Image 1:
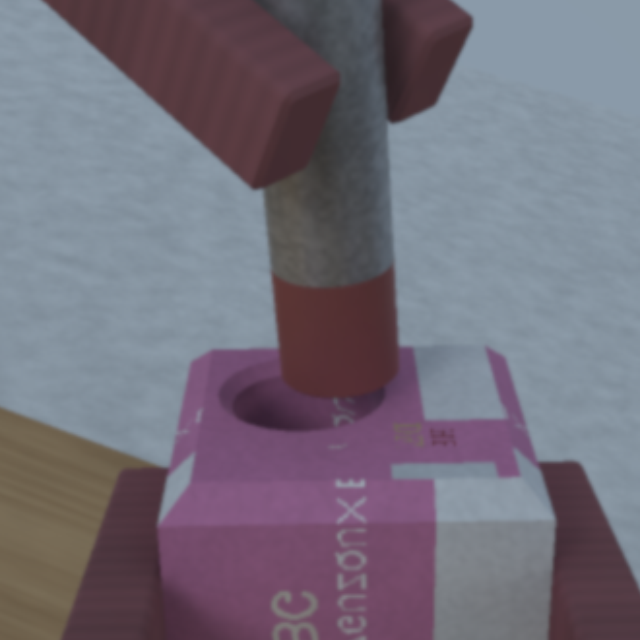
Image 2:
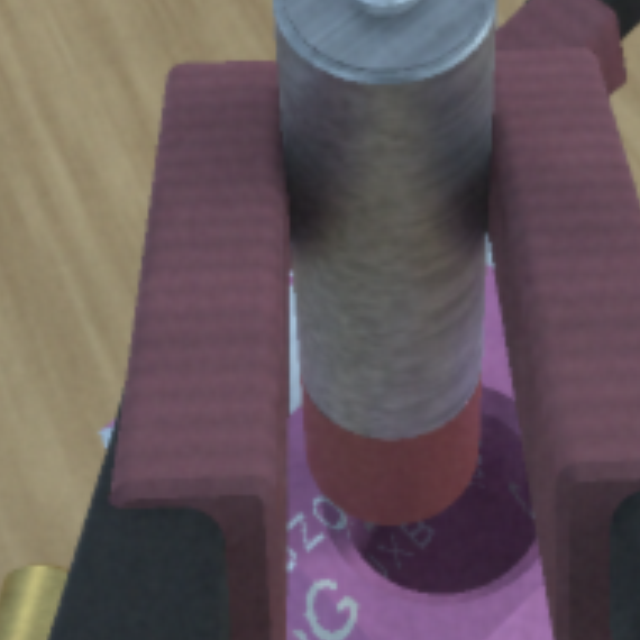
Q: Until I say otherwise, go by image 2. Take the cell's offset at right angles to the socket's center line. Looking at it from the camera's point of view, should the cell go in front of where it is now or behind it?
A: front

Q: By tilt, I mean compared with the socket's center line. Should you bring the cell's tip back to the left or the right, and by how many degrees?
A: The right, 5.0°

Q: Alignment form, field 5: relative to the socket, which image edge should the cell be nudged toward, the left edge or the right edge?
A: Right edge

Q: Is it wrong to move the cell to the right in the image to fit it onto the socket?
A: No

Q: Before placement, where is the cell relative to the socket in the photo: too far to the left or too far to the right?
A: It's too far to the left.
